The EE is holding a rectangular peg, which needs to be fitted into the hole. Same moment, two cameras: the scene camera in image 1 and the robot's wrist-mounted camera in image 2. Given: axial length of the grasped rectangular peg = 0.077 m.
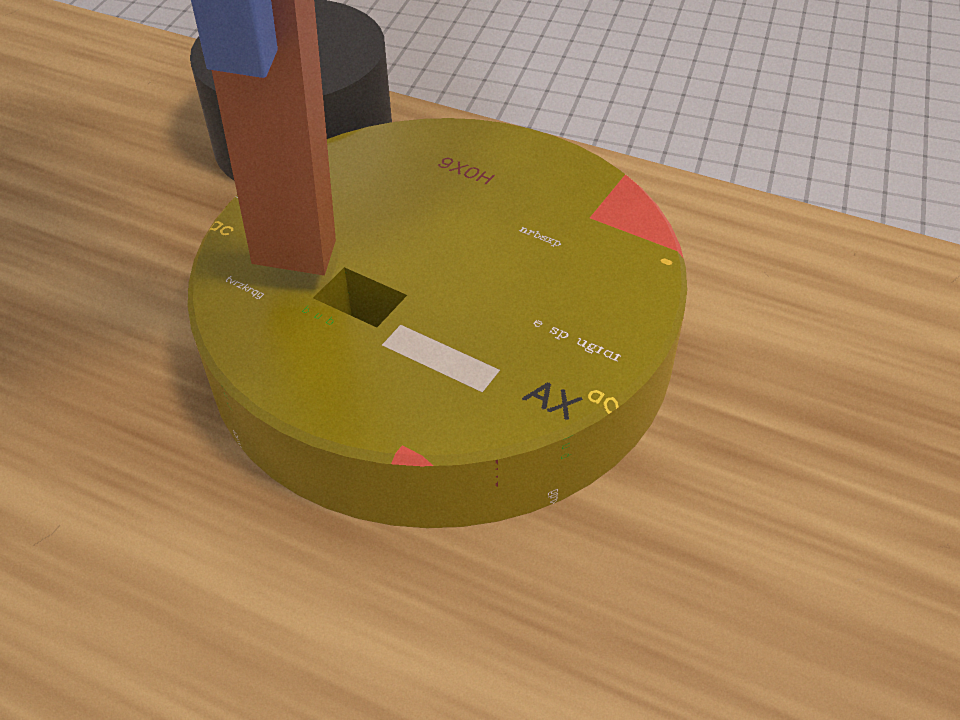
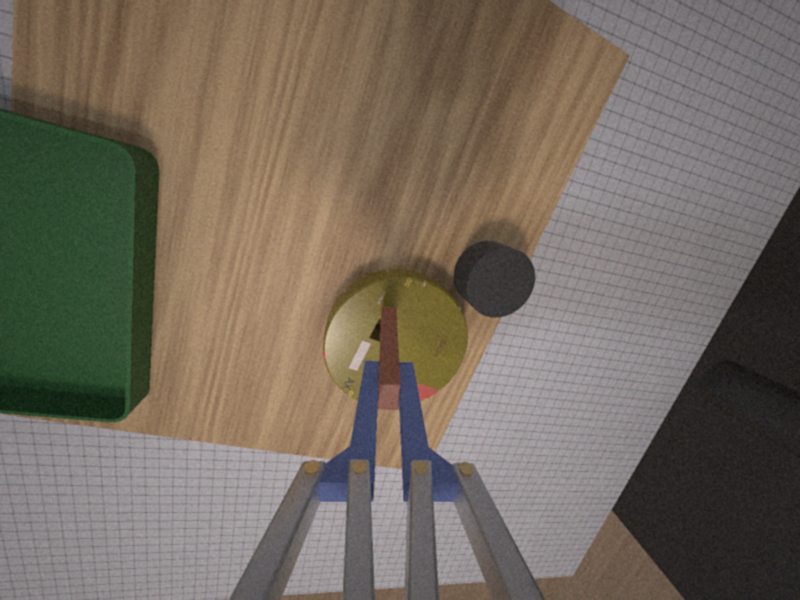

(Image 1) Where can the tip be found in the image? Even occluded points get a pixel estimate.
(294, 253)

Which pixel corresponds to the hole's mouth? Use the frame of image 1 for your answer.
(360, 296)

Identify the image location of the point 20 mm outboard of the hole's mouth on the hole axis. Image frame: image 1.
(349, 223)

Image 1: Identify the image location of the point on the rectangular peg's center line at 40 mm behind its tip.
(272, 105)

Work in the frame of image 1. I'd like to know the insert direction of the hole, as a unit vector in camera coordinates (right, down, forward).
[0.01, 0.66, 0.75]

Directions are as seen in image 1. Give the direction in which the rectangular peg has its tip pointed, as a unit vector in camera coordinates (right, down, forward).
[-0.06, 0.55, 0.83]

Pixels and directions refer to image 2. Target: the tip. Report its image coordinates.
(388, 316)

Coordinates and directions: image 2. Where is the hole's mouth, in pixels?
(380, 330)

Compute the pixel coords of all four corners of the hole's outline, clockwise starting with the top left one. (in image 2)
(379, 318), (393, 323), (382, 343), (368, 338)

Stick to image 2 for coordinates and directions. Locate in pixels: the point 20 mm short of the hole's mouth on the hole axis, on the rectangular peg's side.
(384, 344)

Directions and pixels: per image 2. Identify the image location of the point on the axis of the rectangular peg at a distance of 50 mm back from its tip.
(388, 361)

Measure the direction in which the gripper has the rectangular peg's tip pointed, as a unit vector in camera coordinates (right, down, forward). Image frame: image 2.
[-0.05, -0.42, 0.91]

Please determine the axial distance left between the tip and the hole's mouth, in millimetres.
7.2 mm

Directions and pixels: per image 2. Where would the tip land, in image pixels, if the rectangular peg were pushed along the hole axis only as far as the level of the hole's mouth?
(386, 312)

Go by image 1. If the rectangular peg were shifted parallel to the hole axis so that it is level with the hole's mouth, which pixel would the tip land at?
(299, 278)

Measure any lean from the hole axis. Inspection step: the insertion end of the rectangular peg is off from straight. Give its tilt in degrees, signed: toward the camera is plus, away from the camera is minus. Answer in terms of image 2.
3.0°

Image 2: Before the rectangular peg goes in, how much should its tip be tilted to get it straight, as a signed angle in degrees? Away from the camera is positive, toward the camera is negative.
+3.0°

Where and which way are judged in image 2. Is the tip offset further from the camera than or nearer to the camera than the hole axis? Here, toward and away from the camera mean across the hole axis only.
Nearer

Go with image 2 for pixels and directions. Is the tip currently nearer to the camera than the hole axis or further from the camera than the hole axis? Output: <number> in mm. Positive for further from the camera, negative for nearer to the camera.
-12.5

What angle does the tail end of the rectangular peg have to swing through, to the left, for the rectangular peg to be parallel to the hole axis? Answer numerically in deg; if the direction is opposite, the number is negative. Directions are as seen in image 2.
-8.2

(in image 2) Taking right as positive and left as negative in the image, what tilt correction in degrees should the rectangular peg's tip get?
-8.2°

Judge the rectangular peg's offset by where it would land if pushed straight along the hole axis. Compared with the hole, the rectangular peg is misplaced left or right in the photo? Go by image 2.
Right

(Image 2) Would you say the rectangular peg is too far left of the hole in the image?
No

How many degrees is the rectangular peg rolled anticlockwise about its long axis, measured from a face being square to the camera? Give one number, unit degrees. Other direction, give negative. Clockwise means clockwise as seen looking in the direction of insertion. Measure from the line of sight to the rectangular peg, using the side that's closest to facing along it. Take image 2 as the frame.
-3.6

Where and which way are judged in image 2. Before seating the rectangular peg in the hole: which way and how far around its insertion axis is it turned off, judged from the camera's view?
counterclockwise 23.1°
